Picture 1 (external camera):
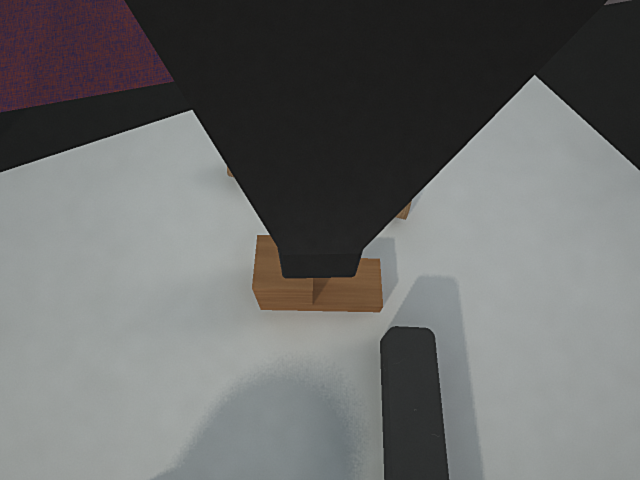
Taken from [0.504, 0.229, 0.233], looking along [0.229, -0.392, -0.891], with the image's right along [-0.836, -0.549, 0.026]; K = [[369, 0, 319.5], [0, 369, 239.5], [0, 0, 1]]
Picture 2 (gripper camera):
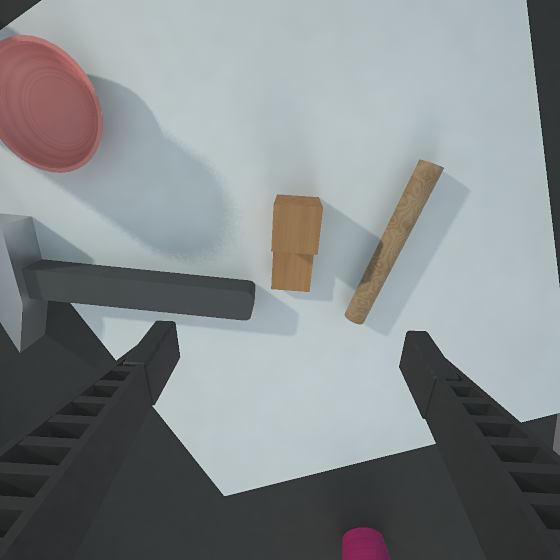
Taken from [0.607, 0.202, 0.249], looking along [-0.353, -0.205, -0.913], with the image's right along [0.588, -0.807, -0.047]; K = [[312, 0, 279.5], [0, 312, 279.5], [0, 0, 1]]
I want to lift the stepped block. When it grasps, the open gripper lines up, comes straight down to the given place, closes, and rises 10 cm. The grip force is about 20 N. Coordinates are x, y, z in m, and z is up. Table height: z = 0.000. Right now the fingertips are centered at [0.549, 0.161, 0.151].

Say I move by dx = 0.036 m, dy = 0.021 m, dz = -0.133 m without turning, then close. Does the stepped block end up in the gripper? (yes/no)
no

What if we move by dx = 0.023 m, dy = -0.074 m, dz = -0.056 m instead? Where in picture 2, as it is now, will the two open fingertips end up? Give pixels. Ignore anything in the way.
[343, 323] and [495, 329]

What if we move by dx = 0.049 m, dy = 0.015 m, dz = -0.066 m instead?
[242, 187] and [410, 191]

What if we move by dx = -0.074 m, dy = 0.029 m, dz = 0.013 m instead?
[21, 441] and [226, 452]

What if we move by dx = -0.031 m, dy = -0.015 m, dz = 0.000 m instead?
[173, 405] and [373, 415]
